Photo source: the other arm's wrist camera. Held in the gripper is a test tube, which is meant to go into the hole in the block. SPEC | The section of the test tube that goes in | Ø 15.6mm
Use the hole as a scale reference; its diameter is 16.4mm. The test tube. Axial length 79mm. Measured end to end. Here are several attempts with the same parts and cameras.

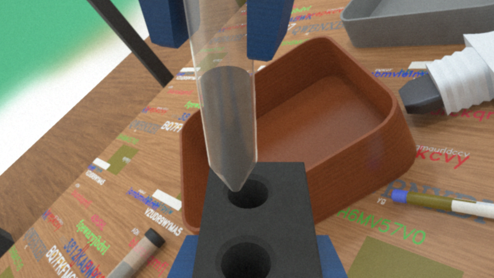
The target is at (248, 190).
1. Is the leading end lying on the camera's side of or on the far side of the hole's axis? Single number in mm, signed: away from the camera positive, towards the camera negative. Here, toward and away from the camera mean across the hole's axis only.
-12.1

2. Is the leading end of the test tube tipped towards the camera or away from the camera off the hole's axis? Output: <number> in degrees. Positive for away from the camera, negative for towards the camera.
5

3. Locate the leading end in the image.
(235, 187)

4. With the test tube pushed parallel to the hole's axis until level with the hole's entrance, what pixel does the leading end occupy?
(236, 214)

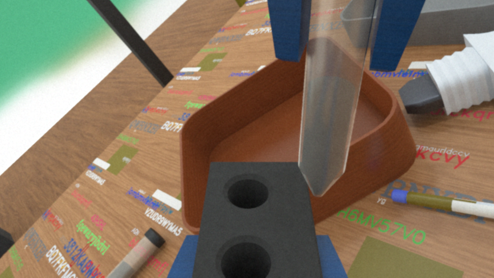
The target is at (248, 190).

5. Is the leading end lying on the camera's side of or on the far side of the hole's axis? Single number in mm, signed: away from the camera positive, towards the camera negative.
-7.5

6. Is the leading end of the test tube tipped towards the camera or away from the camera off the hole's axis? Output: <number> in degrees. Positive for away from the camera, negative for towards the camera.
3

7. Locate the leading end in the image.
(317, 193)

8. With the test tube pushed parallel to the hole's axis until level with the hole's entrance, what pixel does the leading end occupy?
(315, 209)

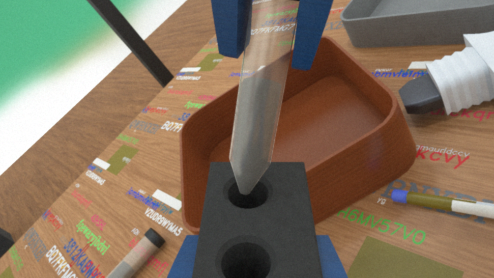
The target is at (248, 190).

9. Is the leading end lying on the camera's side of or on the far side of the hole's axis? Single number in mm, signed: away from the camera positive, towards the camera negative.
-1.6

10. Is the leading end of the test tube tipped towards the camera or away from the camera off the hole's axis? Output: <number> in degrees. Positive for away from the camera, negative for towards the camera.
-13

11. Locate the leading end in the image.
(244, 191)

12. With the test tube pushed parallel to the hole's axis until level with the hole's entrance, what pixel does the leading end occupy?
(244, 193)
